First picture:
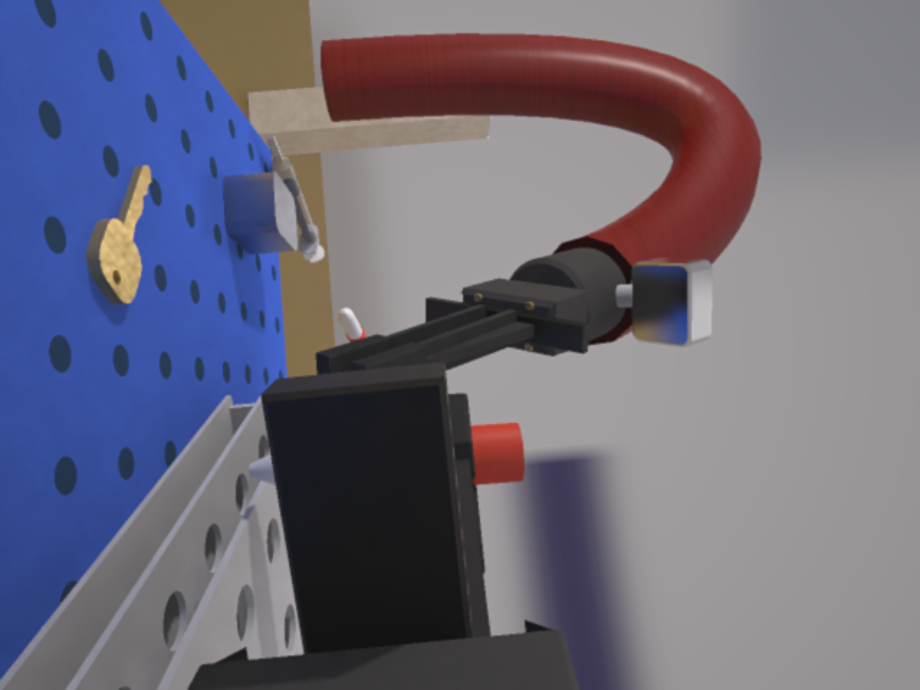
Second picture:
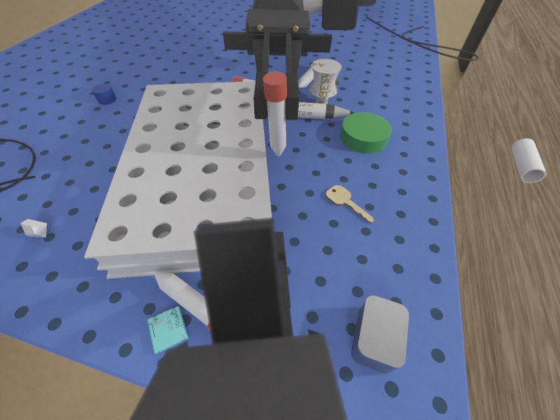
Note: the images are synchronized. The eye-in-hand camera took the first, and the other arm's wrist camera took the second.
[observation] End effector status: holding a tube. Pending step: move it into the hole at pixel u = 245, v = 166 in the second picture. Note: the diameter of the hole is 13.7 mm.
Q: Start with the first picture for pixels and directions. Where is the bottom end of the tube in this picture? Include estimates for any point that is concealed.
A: (250, 470)
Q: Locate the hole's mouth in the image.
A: (273, 542)
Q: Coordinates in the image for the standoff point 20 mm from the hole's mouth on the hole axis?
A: (342, 535)
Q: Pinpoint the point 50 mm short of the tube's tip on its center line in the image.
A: (441, 457)
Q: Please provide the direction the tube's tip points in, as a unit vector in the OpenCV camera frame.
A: [-1.00, 0.06, -0.08]
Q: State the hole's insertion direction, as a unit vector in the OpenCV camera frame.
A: [-1.00, 0.09, -0.02]
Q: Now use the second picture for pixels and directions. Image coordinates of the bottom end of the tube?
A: (278, 155)
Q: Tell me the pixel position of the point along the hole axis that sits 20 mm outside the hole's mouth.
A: (243, 147)
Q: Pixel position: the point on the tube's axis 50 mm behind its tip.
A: (276, 105)
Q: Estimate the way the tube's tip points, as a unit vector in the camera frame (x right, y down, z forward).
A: [0.03, 0.57, 0.82]
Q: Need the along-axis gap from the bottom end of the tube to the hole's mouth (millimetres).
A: 1 mm
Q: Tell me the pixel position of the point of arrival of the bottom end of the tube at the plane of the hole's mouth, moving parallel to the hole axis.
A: (278, 155)
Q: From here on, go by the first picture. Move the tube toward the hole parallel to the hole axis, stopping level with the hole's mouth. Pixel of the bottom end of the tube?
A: (246, 470)
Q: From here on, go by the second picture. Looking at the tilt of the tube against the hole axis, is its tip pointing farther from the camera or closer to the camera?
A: Farther
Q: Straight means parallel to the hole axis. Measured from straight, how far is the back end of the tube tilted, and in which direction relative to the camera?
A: 3°, toward the camera
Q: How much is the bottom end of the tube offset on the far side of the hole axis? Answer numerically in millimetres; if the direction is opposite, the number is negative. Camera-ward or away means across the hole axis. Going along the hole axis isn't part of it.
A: 11
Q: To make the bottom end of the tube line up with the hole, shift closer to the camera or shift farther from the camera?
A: Closer
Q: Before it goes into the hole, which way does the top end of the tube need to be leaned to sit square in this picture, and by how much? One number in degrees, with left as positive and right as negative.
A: -3°
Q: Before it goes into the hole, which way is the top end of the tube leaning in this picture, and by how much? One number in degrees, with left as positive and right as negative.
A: 3°
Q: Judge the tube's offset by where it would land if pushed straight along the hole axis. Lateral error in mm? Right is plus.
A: 29 mm
